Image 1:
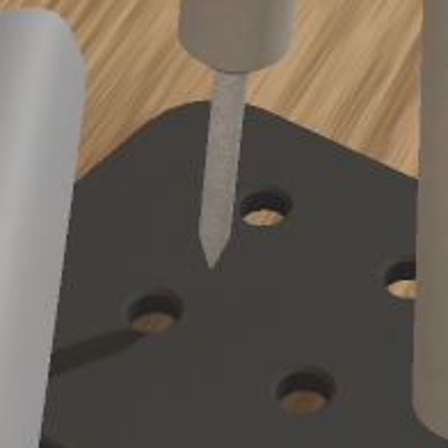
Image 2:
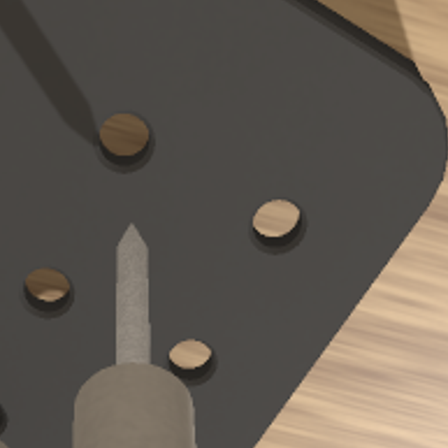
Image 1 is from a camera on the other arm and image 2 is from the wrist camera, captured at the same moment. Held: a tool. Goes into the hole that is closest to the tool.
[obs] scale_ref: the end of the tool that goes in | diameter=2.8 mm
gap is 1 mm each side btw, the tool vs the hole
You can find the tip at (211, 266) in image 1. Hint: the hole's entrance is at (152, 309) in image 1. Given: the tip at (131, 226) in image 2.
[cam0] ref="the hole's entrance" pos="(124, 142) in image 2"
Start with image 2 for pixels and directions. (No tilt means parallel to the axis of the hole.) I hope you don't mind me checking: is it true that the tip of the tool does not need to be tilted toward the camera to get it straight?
Yes
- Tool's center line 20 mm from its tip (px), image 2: (133, 357)
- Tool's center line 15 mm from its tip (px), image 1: (223, 143)
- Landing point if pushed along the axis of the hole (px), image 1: (213, 308)
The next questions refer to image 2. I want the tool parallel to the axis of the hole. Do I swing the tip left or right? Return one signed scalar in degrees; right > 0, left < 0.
1
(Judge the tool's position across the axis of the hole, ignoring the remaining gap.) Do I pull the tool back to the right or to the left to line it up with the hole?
left
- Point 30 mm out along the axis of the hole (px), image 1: (130, 56)
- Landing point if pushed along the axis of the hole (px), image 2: (131, 201)
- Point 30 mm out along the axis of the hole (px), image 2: (120, 295)
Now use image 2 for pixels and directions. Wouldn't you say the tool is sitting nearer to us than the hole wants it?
No
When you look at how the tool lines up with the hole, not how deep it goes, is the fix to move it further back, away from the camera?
No
